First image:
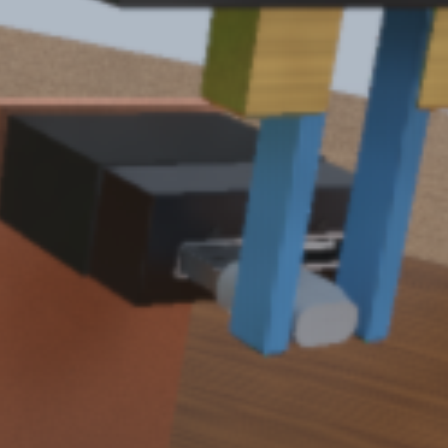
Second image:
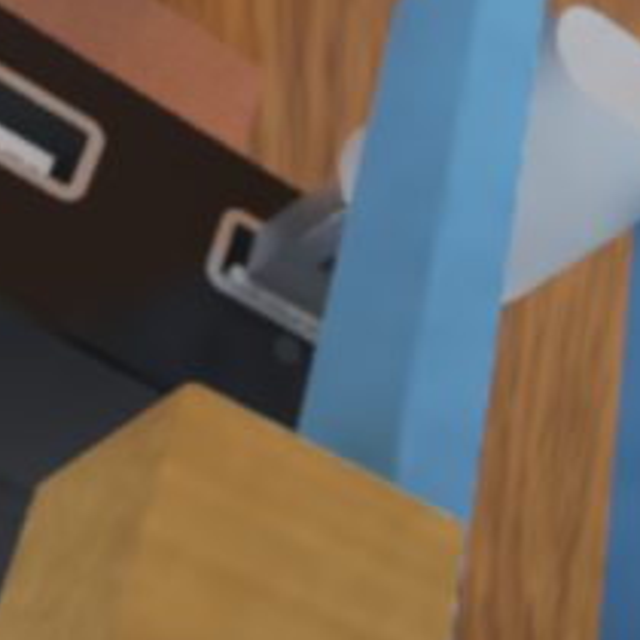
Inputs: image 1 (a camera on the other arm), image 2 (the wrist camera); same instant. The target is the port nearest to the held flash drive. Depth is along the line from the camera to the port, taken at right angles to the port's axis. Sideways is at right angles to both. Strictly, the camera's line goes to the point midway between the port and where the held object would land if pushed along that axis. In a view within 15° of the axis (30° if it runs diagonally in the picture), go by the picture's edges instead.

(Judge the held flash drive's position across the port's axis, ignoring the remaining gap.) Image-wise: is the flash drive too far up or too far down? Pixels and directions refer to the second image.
Too far down
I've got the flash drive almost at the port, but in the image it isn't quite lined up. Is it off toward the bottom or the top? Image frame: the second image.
bottom
